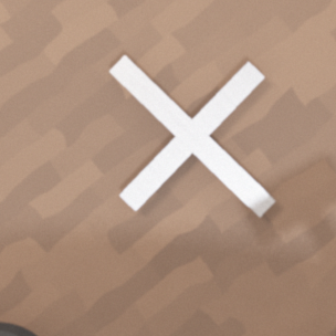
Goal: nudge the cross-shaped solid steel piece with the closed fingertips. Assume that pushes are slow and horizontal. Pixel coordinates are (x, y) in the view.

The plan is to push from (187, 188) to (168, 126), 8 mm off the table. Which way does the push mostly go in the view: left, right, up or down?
up

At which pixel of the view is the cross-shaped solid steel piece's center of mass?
(192, 135)

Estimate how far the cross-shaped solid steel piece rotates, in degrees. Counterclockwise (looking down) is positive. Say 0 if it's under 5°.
-23
